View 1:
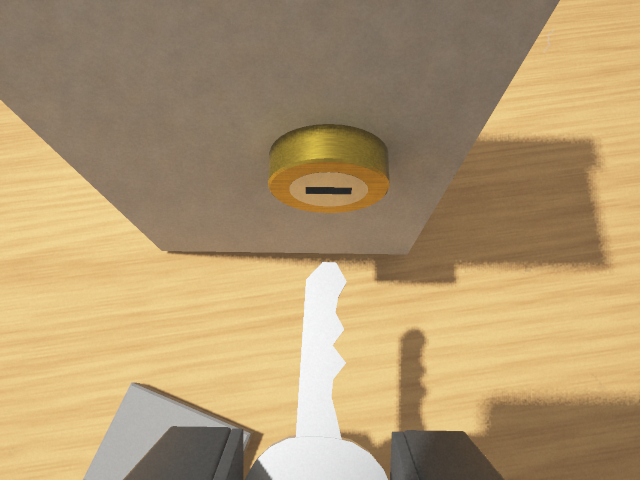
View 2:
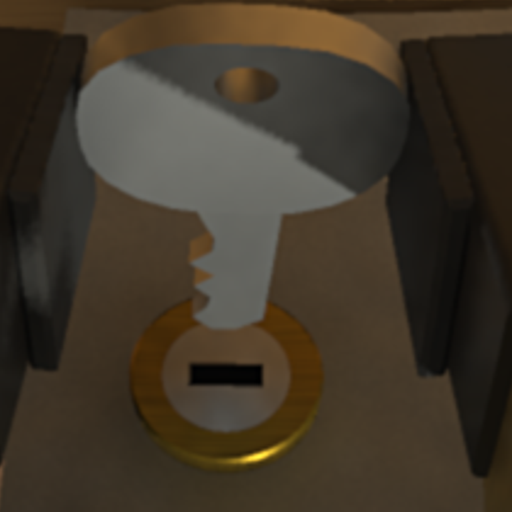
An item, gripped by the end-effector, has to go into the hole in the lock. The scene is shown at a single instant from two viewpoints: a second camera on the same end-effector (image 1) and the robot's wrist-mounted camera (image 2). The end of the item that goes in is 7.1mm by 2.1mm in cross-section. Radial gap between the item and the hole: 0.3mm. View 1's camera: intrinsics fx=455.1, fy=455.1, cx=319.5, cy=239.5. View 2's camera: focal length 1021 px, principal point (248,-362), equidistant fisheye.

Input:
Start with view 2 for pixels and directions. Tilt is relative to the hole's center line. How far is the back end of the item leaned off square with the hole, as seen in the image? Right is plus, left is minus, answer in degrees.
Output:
2.4°

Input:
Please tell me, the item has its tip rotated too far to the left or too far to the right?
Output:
Too far to the left.

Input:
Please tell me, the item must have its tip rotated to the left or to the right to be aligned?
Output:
To the right.

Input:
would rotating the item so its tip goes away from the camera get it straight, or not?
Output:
yes

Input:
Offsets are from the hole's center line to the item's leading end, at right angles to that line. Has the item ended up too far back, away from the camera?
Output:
Yes
